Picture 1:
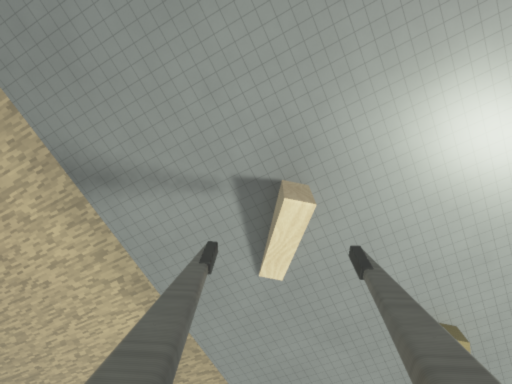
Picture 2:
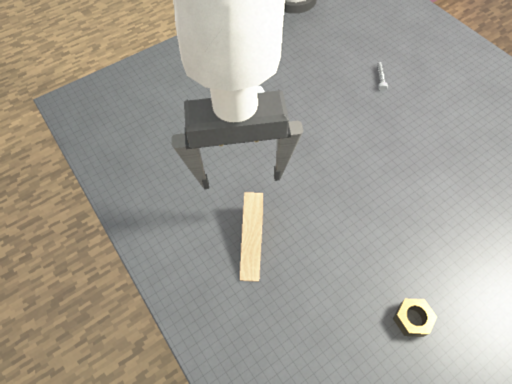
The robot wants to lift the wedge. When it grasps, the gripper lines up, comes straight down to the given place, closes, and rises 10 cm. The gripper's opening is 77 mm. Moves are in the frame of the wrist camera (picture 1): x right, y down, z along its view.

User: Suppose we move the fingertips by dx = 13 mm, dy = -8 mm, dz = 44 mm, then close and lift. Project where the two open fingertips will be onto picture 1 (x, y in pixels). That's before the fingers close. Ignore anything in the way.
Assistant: (243, 224) and (345, 226)

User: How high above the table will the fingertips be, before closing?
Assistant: 45 mm

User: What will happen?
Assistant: The fingers miss it, and close on air.
